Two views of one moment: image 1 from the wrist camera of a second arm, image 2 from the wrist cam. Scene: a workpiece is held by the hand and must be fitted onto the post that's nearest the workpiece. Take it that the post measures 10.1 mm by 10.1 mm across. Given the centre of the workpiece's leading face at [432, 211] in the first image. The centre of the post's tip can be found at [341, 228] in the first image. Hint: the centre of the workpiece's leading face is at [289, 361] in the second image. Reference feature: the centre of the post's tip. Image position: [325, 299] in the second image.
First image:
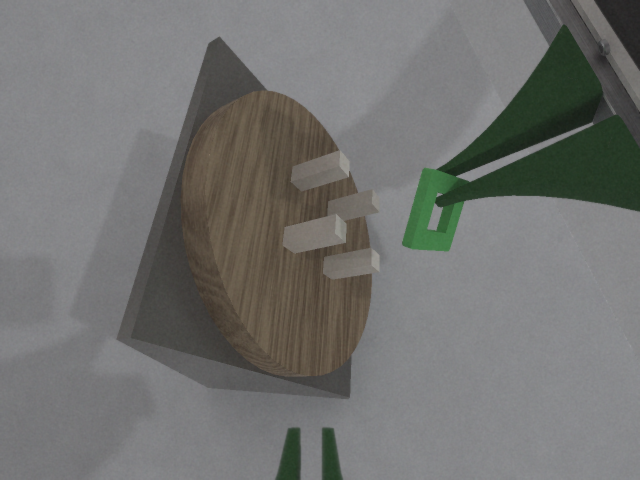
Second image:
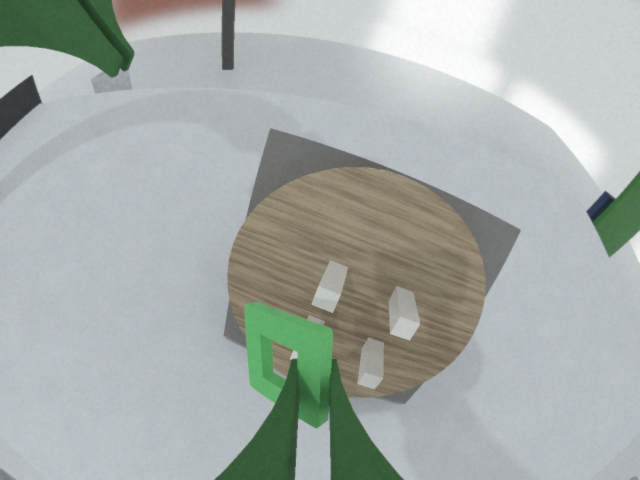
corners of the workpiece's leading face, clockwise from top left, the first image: [422, 166], [460, 179], [440, 248], [400, 245]
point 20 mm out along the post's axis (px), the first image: [381, 219]
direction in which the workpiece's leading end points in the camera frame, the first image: [-0.66, -0.28, 0.69]
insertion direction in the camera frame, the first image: [-0.85, 0.19, 0.50]
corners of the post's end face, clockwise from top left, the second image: [318, 285], [340, 294], [332, 312], [311, 304]
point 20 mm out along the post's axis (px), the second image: [315, 326]
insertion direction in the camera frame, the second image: [0.20, -0.30, 0.93]
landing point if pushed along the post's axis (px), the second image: [320, 291]
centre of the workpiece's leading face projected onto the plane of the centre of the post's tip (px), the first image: [337, 232]
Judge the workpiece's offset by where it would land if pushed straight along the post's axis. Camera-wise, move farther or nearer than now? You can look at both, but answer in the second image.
Farther
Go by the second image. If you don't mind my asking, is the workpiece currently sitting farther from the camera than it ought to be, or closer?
closer
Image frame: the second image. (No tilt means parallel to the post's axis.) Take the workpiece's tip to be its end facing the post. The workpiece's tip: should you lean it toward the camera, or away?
toward
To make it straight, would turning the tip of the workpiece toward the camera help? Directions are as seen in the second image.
Yes
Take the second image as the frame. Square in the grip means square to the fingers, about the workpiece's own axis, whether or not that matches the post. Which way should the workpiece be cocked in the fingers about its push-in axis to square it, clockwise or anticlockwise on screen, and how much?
anticlockwise, 2°
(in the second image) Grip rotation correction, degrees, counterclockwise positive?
+2°
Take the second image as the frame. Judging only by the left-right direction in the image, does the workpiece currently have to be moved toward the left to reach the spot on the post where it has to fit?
No
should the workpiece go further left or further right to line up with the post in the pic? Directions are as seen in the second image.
further right
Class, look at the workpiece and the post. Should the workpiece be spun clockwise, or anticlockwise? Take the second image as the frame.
clockwise
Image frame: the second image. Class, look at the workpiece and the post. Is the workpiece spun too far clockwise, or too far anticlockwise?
anticlockwise
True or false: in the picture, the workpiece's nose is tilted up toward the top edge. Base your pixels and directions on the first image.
True
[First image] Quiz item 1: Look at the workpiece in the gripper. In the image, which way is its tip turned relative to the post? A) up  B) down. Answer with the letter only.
A
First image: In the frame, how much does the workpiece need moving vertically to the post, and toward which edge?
1 mm, toward the top edge
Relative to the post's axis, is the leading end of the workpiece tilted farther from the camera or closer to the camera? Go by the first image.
farther
